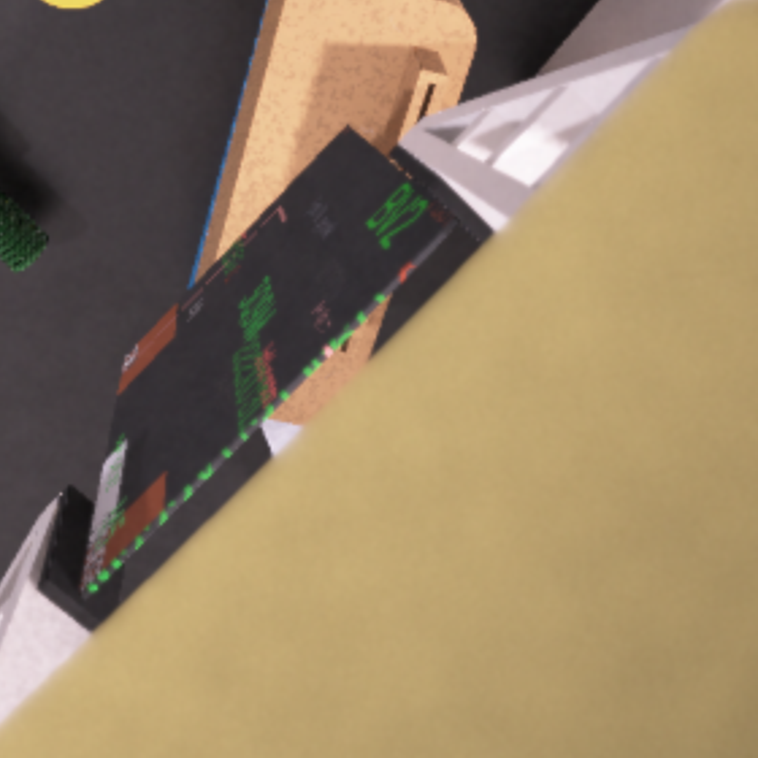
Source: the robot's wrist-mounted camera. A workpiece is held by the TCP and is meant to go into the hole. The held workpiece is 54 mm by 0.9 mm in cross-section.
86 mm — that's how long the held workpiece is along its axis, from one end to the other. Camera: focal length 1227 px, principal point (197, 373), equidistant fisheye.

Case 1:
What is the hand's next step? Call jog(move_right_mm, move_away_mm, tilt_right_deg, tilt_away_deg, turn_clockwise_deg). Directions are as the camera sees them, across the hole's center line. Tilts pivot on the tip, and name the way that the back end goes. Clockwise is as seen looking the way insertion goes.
jog(25.8, 5.0, -4, 15, -29)
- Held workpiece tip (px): (235, 244)
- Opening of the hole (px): (386, 224)
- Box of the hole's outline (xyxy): [341, 88, 433, 347]
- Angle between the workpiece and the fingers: 0°
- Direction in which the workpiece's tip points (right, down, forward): [0.00, -0.30, 0.95]
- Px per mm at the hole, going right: 5.7
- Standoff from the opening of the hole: 12.6 mm
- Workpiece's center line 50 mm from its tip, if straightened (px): (229, 417)
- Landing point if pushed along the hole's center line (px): (236, 211)
